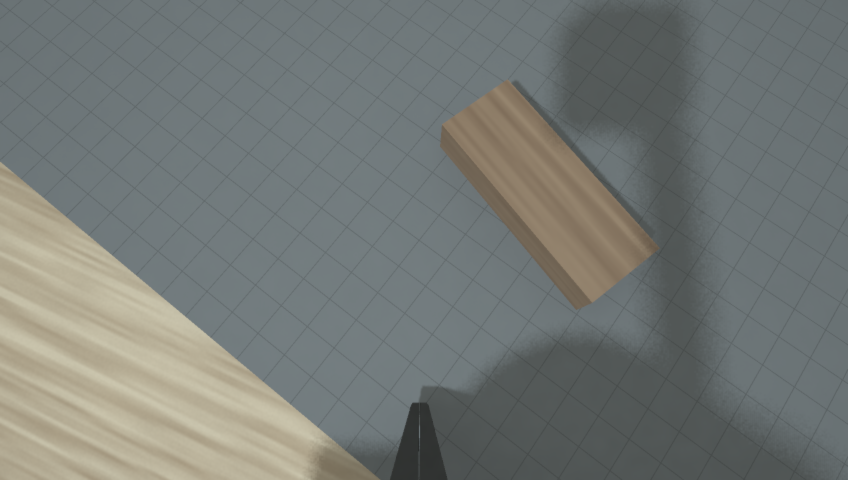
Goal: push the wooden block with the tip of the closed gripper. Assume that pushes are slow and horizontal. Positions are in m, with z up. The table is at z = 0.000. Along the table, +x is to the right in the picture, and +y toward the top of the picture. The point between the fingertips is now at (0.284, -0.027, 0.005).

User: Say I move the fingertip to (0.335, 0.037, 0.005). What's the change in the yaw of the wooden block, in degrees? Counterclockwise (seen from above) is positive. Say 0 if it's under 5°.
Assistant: 47

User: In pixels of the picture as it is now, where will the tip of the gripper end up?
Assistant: (597, 175)

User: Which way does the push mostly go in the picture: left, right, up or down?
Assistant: up

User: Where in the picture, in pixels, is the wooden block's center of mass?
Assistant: (541, 193)

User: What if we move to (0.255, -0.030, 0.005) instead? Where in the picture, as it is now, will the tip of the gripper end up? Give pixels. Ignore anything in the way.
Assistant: (306, 423)

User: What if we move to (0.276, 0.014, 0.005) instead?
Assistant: (393, 255)
